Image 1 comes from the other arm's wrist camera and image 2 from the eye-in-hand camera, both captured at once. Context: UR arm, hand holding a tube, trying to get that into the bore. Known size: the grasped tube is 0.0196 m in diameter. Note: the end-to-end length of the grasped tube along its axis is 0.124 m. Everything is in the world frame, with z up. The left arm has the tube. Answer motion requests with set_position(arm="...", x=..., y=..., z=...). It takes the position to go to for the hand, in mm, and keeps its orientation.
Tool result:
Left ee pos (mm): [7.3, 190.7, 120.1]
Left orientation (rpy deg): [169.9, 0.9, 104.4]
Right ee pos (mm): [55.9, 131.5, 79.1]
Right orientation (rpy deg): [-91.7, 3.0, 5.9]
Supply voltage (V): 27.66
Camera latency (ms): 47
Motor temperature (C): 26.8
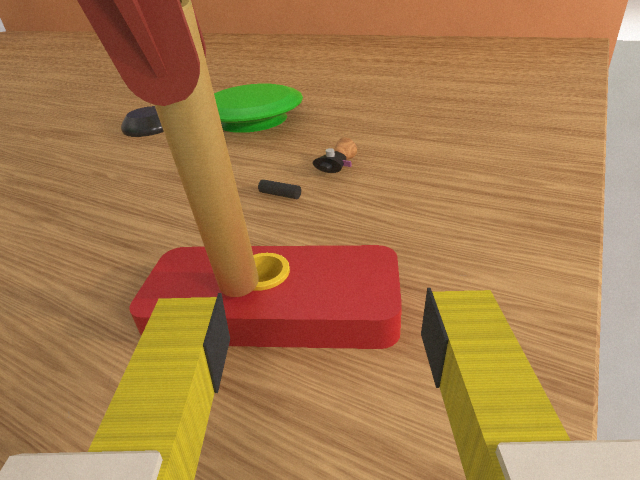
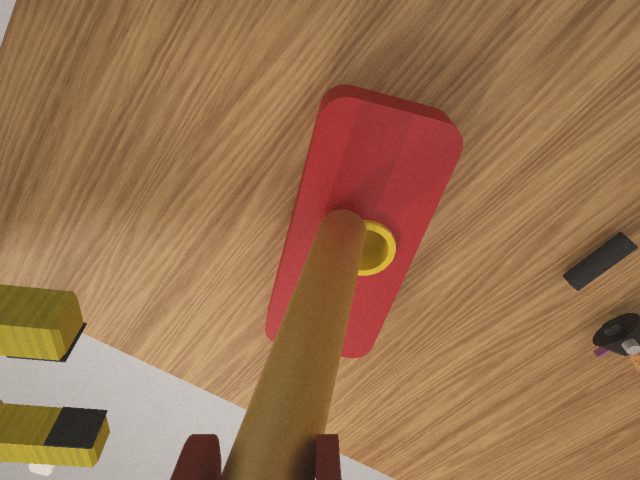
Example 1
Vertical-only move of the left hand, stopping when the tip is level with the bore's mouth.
set_position(arm="left", x=7.3, y=190.7, z=118.2)
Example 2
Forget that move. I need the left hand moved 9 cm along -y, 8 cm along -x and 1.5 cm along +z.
set_position(arm="left", x=-72.7, y=100.7, z=135.1)
